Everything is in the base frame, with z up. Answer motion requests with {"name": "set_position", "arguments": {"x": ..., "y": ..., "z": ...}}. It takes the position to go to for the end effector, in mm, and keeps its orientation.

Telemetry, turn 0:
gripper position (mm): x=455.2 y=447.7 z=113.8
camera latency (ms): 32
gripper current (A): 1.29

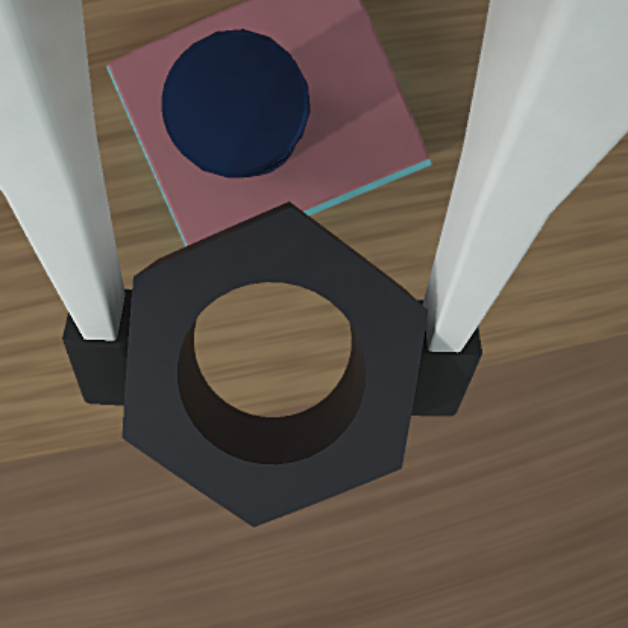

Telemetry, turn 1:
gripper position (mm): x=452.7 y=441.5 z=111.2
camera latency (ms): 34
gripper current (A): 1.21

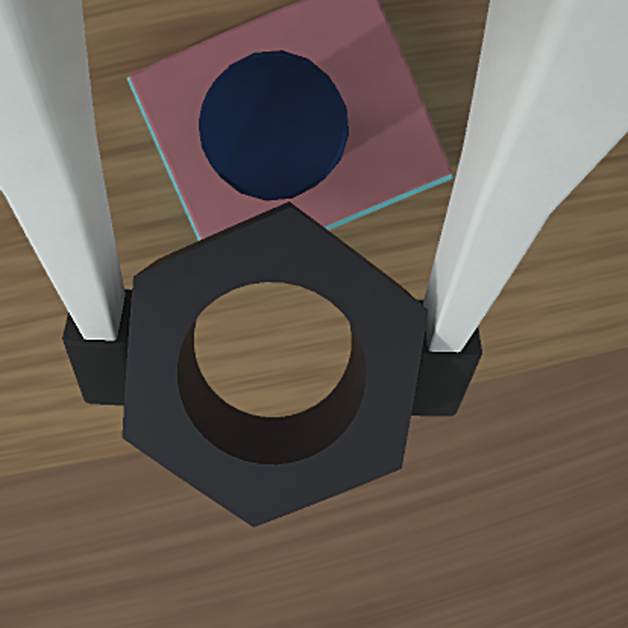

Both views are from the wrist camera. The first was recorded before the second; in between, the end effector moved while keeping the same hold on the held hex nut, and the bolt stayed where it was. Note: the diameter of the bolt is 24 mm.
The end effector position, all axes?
x=452.7 y=441.5 z=111.2
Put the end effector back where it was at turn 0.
{"name": "set_position", "arguments": {"x": 455.2, "y": 447.7, "z": 113.8}}
